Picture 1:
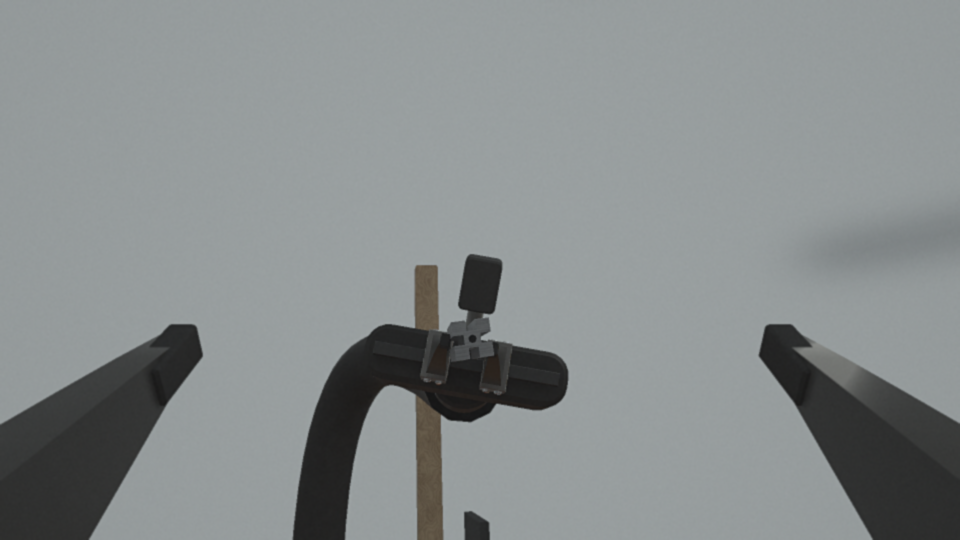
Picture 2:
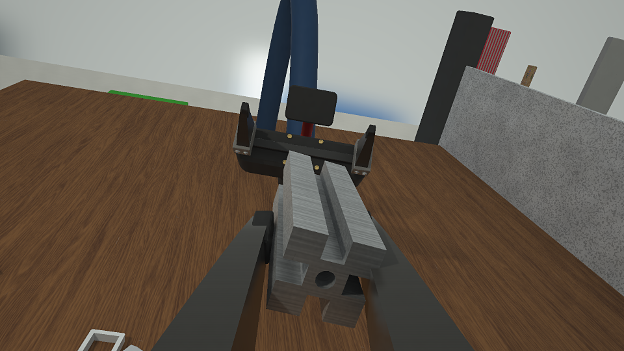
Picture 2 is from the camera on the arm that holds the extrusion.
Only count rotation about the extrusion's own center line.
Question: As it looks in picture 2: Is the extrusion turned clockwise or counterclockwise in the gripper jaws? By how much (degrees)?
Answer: Clockwise, 18°
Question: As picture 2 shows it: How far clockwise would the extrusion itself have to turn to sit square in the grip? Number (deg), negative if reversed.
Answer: -18
